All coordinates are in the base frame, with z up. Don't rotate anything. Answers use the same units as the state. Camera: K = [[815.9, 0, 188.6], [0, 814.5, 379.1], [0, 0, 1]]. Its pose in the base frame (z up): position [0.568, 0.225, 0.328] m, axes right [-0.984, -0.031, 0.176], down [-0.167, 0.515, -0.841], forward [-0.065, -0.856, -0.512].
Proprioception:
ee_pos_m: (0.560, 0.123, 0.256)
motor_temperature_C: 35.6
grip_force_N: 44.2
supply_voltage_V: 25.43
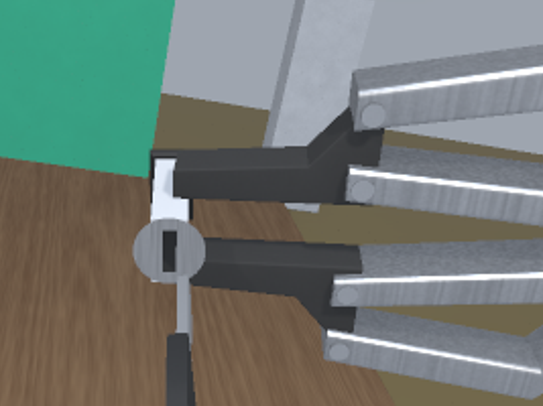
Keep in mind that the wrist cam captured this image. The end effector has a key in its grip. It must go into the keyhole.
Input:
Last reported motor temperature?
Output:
35.6 C

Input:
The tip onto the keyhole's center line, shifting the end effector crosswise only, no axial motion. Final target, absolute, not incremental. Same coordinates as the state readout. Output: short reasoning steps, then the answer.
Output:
Now at (0.560, 0.123, 0.256)
Move by (0.004, 0.001, 0.005)
x: 0.560 + 0.004 = 0.564
y: 0.123 + 0.001 = 0.124
z: 0.256 + 0.005 = 0.261
Final answer: (0.564, 0.124, 0.261)
